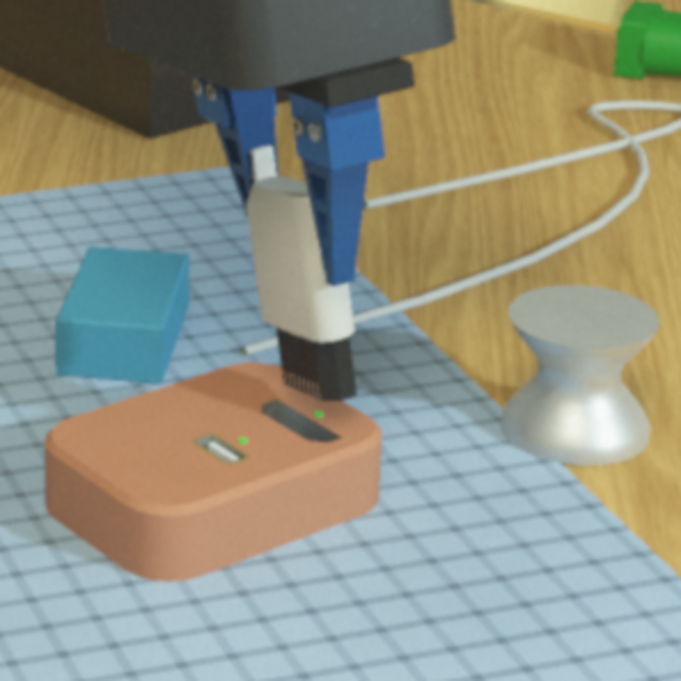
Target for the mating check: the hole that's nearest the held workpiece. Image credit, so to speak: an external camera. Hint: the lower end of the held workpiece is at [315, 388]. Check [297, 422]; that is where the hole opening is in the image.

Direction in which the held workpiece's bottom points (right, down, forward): [0.16, 0.95, 0.25]
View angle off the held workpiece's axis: 69°
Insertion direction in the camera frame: [0.03, 0.92, 0.38]
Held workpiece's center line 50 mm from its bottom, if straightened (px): [322, 193]
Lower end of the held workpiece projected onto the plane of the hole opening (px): [314, 415]
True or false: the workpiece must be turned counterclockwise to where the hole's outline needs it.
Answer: True
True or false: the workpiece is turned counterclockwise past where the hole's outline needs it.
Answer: False
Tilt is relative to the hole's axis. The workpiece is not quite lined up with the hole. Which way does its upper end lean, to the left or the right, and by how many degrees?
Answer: To the left, 9°
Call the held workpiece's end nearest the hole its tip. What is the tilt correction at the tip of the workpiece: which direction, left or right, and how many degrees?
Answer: Left, 9°
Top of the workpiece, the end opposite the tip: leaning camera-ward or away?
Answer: Away
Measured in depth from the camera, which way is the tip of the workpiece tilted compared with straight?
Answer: Toward the camera
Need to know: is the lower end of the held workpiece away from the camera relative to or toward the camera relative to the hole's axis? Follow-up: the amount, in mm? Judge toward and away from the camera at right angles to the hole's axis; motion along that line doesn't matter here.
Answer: Away, 3.8 mm
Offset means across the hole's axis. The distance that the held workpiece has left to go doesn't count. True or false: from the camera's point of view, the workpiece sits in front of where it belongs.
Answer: False
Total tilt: 11°
